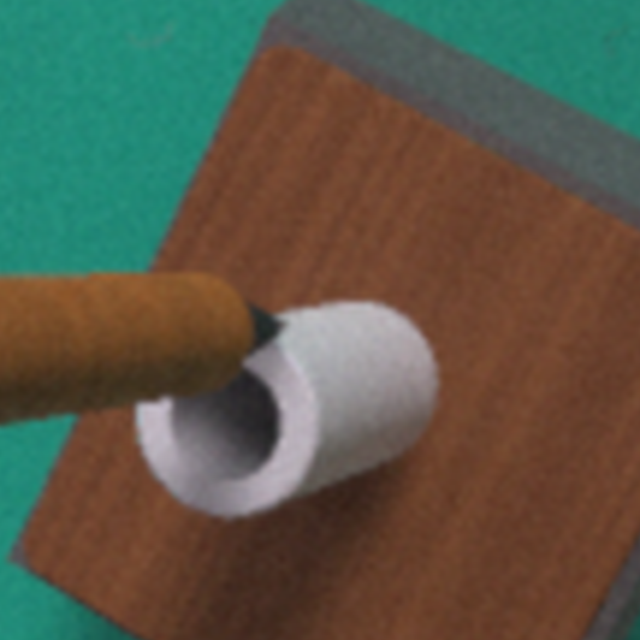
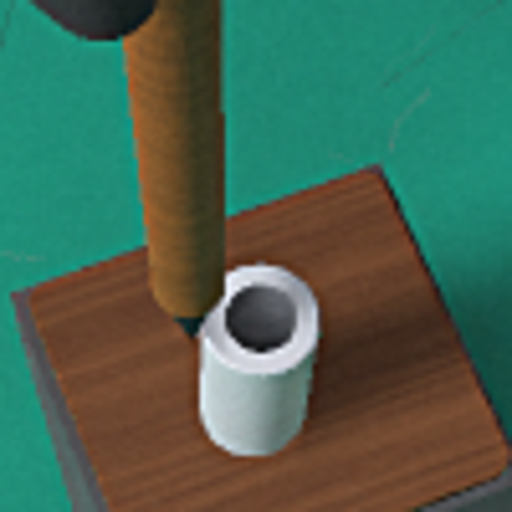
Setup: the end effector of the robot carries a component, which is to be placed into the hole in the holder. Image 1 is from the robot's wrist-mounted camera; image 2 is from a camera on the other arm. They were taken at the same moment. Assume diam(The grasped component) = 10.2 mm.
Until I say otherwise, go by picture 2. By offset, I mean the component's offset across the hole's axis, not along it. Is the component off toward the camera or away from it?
toward
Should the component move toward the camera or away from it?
away
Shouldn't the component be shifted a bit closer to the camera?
No
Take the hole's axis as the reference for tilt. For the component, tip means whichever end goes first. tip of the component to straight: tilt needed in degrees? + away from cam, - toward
-2°
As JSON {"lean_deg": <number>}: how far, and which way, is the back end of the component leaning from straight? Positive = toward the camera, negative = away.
{"lean_deg": 2}
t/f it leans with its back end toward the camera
true
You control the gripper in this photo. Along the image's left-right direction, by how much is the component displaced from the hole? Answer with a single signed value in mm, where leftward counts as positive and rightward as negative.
+10.0 mm
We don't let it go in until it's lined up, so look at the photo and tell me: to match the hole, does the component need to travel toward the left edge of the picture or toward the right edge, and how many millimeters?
Toward the right edge, 10.0 mm
